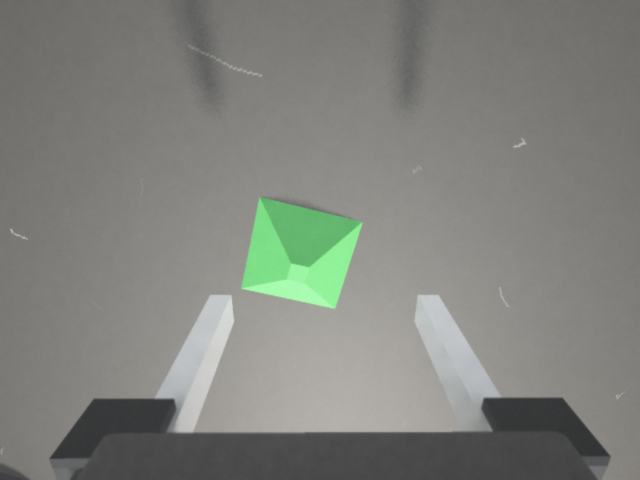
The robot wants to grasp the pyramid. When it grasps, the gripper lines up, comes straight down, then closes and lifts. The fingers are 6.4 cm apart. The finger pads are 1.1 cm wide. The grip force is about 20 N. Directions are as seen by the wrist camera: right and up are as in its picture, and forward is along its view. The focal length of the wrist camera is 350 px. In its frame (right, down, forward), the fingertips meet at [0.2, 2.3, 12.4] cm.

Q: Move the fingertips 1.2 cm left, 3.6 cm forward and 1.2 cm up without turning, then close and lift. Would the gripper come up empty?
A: Yes.

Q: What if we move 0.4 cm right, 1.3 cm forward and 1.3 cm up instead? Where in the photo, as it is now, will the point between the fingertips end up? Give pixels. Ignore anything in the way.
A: [335, 265]

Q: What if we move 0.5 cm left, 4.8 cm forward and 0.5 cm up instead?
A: [312, 277]

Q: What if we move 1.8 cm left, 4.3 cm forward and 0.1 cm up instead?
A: [286, 286]

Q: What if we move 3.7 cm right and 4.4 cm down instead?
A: [430, 430]

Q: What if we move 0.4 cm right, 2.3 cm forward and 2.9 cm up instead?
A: [333, 227]

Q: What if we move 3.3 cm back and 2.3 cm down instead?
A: [326, 418]

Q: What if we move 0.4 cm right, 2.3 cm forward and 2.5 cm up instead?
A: [333, 235]

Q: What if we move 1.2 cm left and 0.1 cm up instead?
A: [291, 303]
